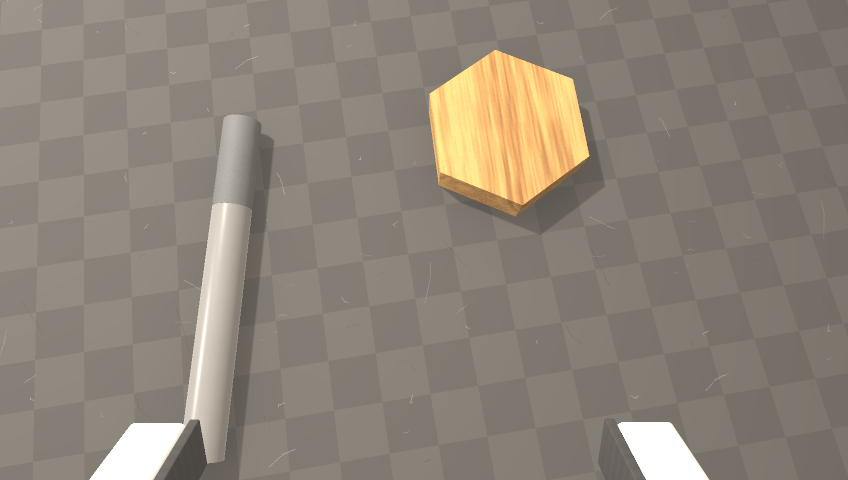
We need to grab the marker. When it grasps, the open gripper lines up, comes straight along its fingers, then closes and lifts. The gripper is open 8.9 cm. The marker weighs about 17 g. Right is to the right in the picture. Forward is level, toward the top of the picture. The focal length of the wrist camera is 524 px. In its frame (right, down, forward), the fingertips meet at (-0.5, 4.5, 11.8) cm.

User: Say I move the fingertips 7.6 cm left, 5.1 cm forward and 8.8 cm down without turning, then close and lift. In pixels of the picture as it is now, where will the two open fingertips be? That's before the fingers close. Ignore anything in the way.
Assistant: (114, 281) and (332, 281)

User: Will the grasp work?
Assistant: Yes
